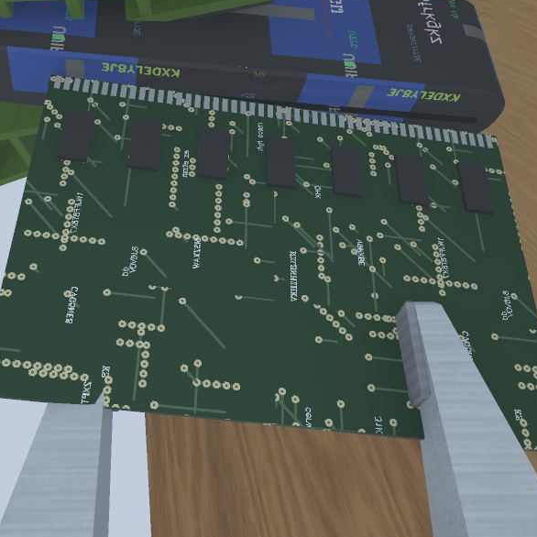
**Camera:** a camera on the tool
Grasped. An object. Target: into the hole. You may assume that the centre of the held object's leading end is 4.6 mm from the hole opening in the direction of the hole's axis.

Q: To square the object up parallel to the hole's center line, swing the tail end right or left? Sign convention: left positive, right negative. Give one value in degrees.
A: -3

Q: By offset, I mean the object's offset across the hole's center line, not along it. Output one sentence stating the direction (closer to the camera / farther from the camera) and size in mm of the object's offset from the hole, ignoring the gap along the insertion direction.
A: The object is 4.4 mm closer to the camera.

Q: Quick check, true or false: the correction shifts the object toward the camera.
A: False

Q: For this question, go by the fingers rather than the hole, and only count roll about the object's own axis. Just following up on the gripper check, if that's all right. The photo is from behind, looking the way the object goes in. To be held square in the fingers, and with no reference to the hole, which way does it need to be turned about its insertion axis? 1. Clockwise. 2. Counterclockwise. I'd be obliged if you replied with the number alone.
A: 2

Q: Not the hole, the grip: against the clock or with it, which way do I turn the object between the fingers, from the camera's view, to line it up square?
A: against

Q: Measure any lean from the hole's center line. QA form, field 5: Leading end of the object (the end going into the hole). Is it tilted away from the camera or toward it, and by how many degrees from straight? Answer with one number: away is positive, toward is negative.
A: 3°

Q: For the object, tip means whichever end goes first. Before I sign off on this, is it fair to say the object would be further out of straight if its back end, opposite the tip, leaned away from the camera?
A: No

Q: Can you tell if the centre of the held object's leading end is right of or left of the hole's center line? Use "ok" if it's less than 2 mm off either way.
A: ok

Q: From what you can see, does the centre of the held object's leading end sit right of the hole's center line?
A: Yes
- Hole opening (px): x=271, y=105
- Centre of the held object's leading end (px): x=278, y=107
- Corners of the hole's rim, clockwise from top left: x=60, y=84, x=470, y=118, x=466, y=124, x=60, y=90
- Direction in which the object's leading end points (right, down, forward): [0.06, -0.86, 0.51]
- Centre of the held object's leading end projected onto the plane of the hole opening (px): x=277, y=91
